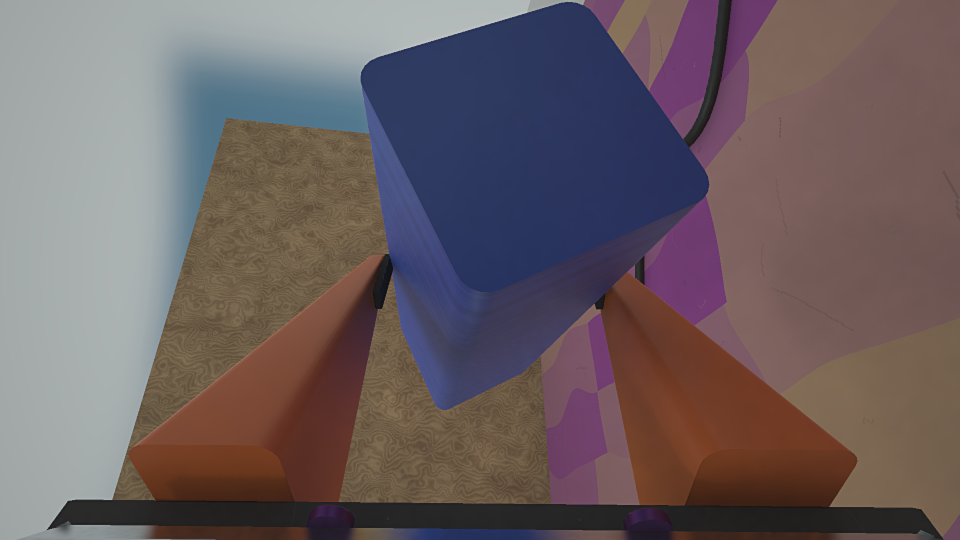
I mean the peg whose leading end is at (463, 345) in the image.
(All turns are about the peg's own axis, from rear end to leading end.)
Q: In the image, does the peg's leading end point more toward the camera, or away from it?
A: away
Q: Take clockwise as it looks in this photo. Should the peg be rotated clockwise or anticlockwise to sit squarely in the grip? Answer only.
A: clockwise
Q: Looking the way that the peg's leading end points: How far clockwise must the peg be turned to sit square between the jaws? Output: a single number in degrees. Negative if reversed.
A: 27
